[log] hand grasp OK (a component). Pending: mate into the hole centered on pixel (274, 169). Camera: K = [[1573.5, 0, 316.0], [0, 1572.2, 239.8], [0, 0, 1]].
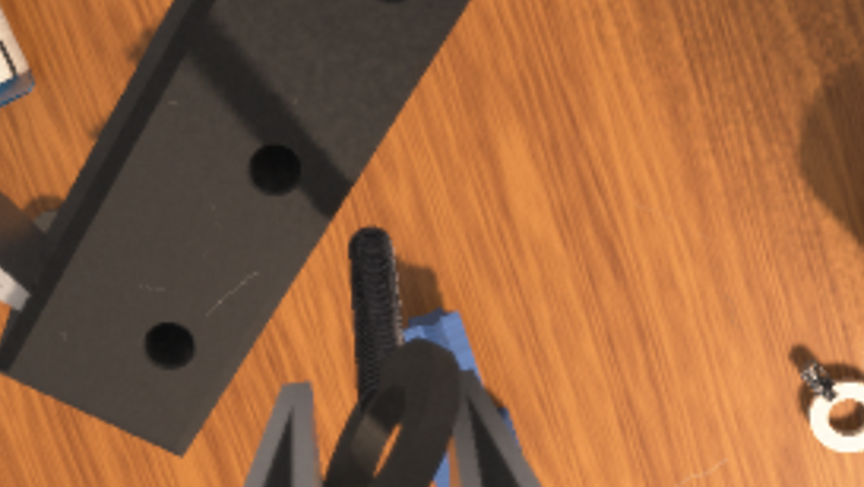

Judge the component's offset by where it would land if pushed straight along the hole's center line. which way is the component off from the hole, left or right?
right
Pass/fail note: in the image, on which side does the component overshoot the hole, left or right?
Right
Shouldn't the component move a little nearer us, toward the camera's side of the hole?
Yes
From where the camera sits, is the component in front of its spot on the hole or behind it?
behind
